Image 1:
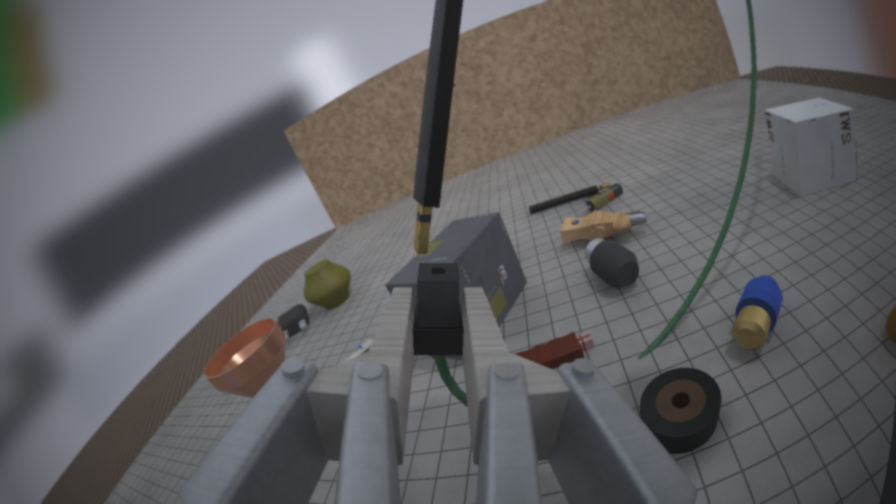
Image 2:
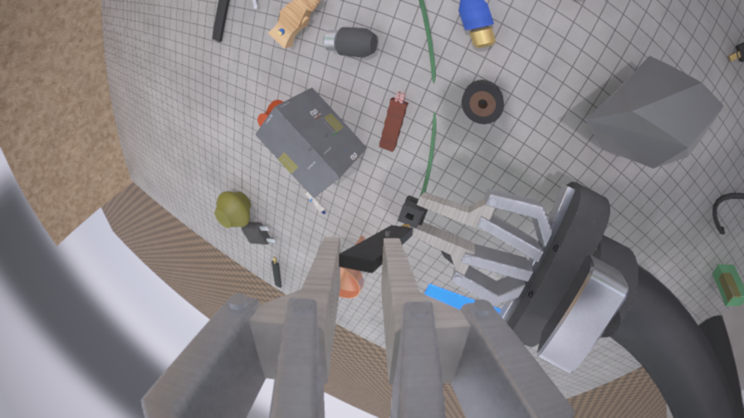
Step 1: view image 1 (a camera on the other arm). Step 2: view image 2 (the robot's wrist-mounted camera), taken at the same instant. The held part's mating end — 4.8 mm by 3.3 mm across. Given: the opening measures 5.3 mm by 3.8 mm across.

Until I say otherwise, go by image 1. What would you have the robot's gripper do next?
Swing the held part's tail end 6 degrees to the left, pivoting on its tip. Roll it 15 degrees clockwise, as seen from its tail end. Move the held part 4.9 mm to the right and 0.9 mm away from the viewer. Then slide it straight in.
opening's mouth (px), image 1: (438, 270)
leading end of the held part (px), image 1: (420, 251)
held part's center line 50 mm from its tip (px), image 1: (440, 68)
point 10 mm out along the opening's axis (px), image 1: (438, 236)
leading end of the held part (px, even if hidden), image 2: (406, 226)
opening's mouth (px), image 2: (409, 216)
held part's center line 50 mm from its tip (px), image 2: (384, 242)
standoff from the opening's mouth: 6.0 mm
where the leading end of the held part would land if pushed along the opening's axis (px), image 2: (408, 224)
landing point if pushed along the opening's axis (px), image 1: (420, 271)
